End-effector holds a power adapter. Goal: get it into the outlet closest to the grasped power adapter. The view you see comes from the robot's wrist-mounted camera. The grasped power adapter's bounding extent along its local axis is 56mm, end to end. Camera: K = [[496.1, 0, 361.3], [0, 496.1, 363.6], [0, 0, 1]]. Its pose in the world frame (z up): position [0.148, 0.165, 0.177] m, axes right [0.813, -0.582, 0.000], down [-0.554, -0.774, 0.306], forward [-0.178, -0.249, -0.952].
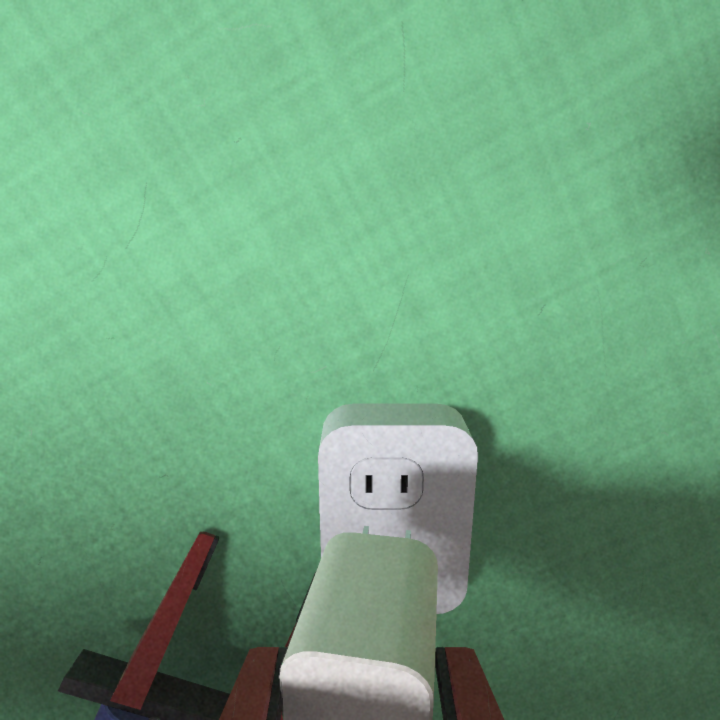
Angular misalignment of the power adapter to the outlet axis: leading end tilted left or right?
right
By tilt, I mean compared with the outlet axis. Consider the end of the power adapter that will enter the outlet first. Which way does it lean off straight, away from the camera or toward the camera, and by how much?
Away from the camera, 2°
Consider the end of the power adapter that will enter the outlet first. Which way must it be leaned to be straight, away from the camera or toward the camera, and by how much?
Toward the camera, 2°
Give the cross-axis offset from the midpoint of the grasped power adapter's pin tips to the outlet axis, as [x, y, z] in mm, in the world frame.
[0.9, -0.6, 0.0]
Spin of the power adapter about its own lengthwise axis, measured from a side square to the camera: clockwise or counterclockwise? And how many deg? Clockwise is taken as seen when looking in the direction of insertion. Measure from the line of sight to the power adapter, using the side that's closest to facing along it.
8° counterclockwise
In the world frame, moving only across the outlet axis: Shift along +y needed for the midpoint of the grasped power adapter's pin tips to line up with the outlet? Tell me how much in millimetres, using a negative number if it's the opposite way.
-1
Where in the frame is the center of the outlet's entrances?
(386, 484)
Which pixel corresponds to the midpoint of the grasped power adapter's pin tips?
(387, 536)
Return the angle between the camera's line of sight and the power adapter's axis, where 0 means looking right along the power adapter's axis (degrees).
37
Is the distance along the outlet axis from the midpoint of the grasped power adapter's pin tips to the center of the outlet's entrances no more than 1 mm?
no
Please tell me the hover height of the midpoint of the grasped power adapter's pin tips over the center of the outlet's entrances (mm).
29
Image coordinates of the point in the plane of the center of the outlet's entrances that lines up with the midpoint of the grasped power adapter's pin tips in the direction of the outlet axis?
(383, 484)
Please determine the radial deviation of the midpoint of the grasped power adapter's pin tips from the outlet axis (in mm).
1
